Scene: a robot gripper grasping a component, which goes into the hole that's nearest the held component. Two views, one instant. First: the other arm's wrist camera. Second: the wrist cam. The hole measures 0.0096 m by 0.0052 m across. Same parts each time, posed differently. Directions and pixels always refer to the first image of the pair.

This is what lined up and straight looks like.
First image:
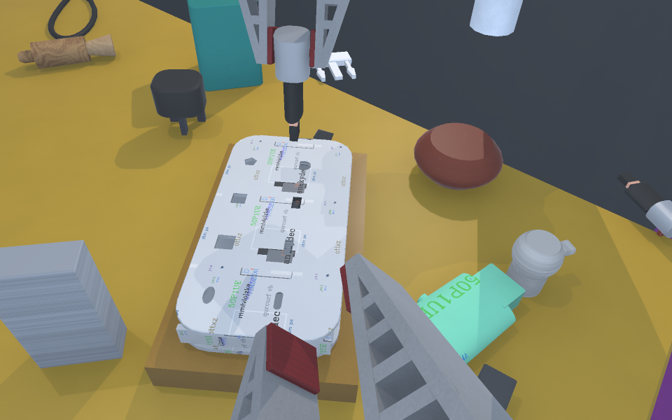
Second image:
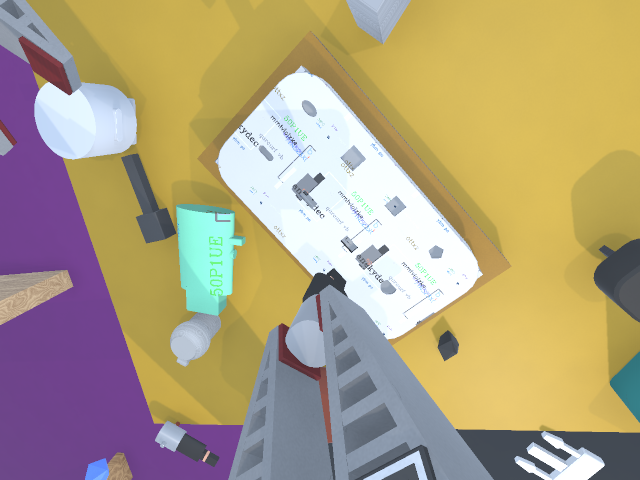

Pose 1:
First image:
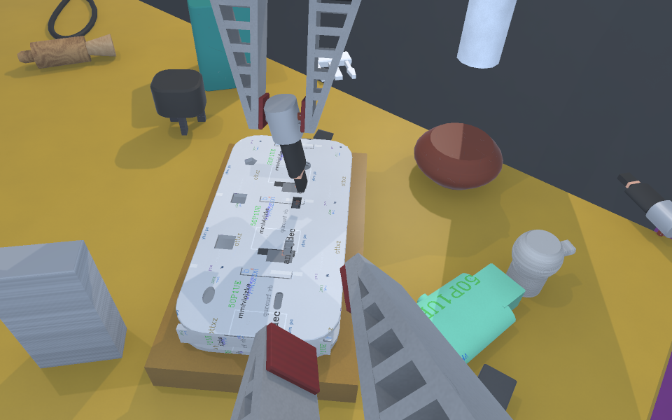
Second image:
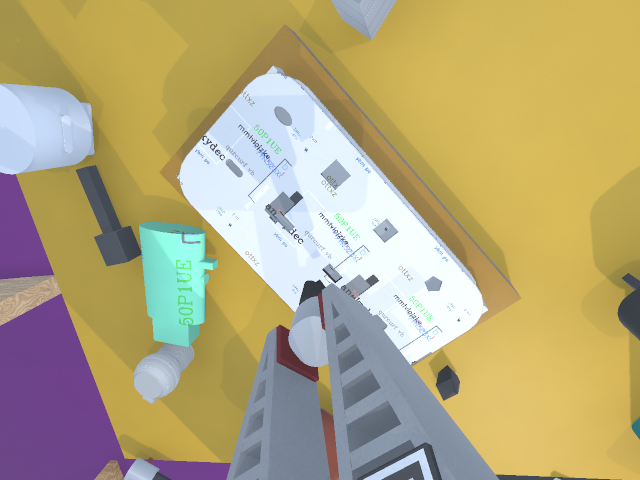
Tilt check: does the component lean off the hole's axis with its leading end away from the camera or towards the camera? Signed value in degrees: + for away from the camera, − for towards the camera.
-2
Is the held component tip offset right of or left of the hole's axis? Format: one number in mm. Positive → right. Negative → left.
+4
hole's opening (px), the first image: [296, 202]
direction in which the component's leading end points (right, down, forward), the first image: [0.16, 0.72, 0.68]

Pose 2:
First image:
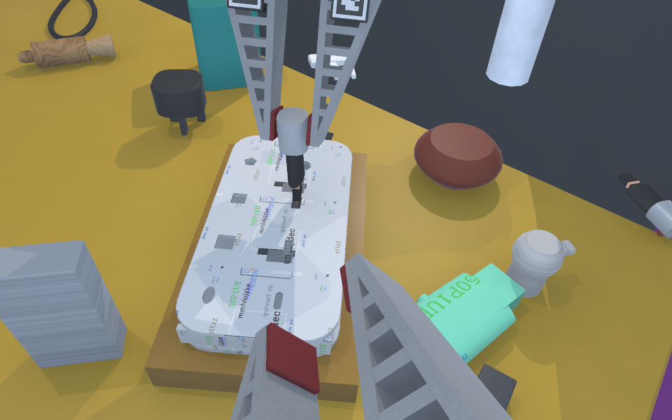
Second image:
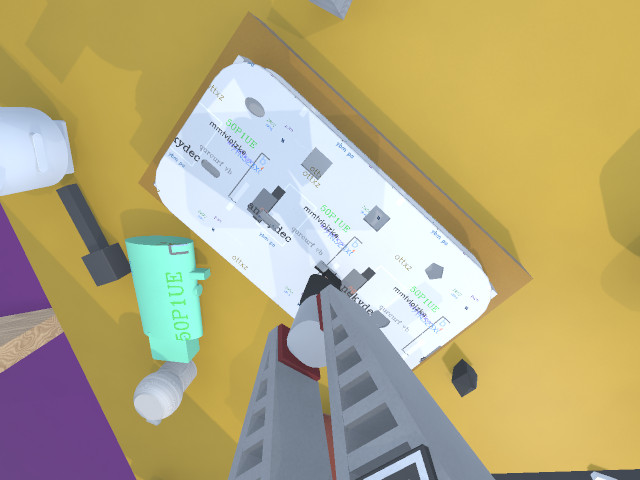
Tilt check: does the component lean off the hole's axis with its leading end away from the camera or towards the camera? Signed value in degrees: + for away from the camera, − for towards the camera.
-2
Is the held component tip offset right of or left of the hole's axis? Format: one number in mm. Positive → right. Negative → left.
+1
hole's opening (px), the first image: [296, 202]
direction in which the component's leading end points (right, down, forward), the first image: [0.00, 0.74, 0.67]
